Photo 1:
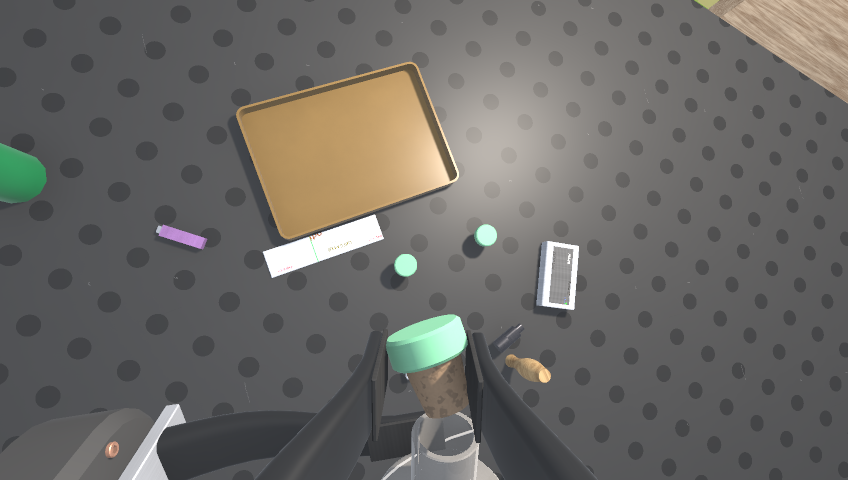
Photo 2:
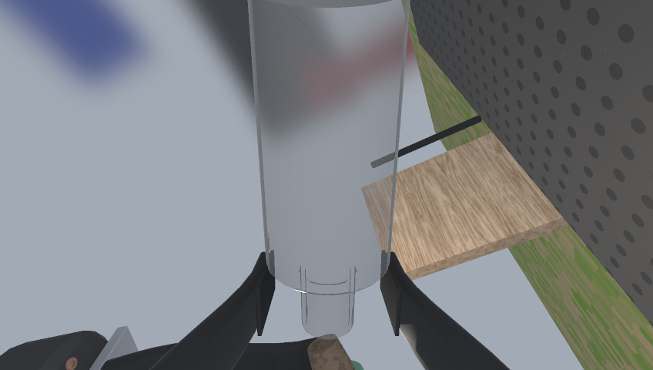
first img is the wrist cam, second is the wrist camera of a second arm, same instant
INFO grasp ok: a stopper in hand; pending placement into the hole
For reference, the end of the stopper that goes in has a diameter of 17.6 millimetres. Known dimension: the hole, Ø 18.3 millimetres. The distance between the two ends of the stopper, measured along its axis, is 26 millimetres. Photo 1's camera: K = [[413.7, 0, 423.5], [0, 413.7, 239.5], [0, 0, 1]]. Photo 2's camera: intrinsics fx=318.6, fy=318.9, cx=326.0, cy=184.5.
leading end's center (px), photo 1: (448, 406)
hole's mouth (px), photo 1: (445, 432)
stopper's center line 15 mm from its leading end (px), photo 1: (432, 360)
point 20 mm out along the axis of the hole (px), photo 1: (448, 382)
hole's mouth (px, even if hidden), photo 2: (327, 319)
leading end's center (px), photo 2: (322, 343)
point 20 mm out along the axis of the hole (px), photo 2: (327, 356)
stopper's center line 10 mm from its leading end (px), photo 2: (330, 364)
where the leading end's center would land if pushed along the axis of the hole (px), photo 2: (321, 320)
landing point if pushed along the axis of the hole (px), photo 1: (446, 438)
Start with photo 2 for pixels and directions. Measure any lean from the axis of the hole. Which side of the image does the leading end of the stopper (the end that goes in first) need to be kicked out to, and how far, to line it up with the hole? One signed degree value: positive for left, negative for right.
-22.5°
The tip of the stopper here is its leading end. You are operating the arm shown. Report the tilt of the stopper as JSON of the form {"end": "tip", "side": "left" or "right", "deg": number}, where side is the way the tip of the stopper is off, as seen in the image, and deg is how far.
{"end": "tip", "side": "left", "deg": 22.5}
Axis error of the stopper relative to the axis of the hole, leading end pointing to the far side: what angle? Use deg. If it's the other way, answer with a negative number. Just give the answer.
+19.0
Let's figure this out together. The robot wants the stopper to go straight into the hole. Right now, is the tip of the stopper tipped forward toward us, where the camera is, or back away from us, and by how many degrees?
Back away from us, 19.0 degrees.
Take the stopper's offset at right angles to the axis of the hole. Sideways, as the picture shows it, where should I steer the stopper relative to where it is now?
Further right
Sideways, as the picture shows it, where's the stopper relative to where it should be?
Too far left
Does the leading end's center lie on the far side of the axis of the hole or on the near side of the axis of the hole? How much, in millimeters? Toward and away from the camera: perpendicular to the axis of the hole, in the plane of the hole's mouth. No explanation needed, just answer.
0 mm
